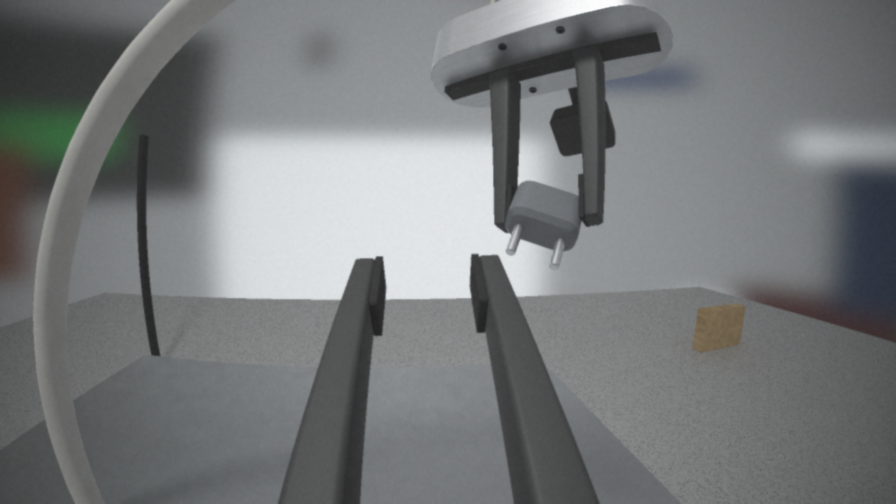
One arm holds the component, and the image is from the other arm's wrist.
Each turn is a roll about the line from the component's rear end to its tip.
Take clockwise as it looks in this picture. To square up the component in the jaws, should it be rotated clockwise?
No

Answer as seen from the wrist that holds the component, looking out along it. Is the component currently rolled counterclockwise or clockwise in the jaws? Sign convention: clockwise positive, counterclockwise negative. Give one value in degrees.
-30.7
